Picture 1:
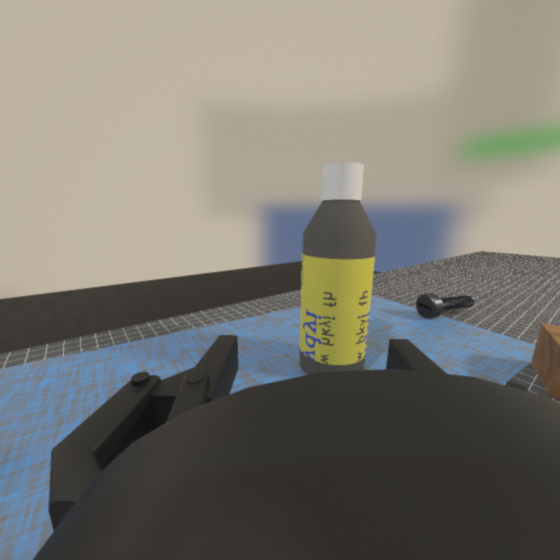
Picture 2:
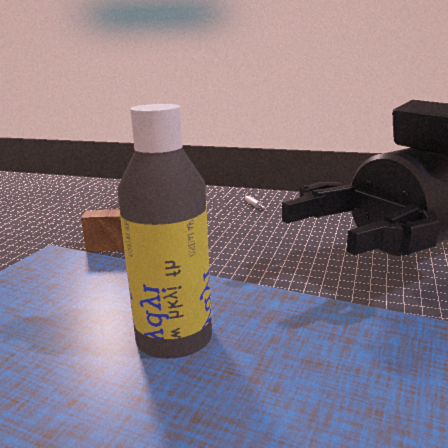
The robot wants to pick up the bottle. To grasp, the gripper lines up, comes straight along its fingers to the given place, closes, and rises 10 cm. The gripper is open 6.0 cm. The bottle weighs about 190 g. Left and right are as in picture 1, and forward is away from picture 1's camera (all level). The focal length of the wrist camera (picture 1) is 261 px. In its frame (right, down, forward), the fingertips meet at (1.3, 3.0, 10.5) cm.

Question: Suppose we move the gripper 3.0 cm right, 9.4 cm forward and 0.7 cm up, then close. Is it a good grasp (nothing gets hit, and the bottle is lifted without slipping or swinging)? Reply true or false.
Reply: true

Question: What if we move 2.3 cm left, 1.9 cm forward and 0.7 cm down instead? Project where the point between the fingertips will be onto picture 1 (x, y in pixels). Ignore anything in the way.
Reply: (258, 347)

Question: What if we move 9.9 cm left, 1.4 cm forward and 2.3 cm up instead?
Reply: (82, 288)

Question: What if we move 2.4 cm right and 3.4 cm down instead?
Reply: (364, 425)

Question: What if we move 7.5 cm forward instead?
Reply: (298, 298)

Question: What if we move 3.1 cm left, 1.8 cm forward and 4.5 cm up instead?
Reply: (238, 236)

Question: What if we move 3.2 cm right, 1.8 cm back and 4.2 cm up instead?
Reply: (431, 256)

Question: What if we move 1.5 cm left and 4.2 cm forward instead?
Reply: (277, 316)
